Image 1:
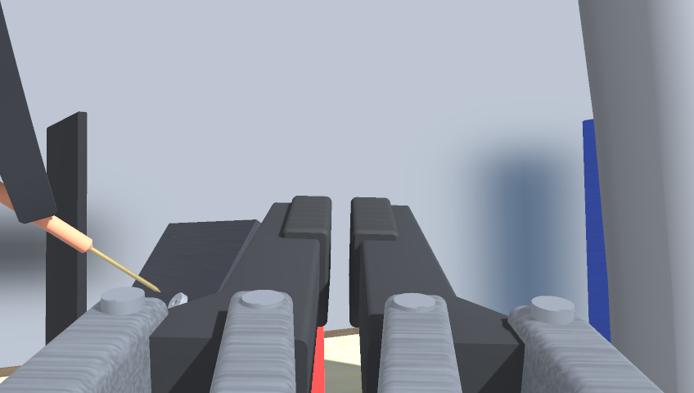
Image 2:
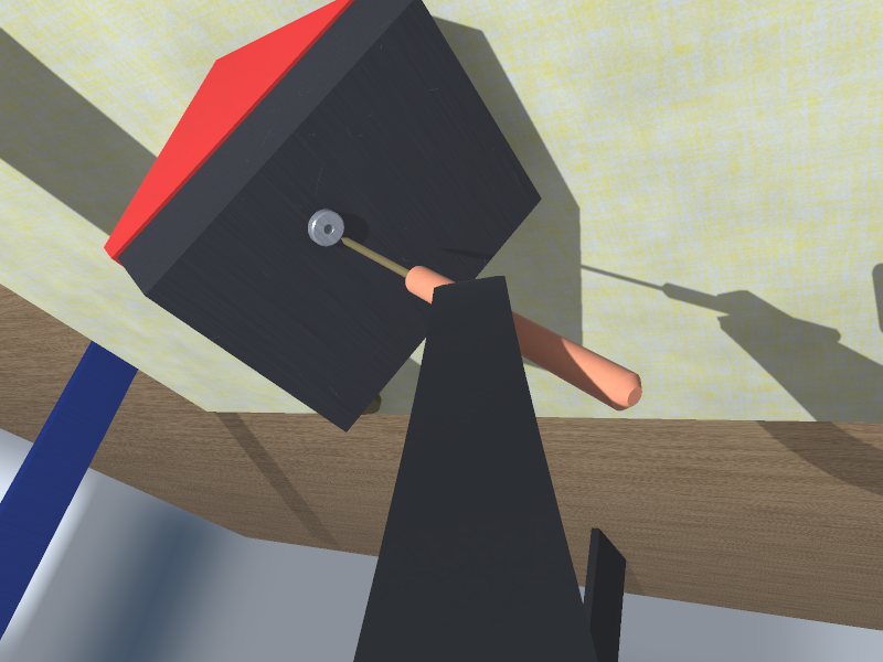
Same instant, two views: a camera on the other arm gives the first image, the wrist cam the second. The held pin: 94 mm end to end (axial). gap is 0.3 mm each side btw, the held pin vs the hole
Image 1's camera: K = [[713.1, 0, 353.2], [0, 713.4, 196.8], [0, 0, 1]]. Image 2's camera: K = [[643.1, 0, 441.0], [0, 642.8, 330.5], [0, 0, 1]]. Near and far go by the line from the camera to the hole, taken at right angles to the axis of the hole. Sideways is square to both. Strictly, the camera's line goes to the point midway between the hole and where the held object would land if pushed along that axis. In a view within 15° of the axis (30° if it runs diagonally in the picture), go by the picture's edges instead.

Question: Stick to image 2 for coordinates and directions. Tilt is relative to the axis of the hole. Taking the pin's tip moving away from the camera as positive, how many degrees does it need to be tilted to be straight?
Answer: -3°
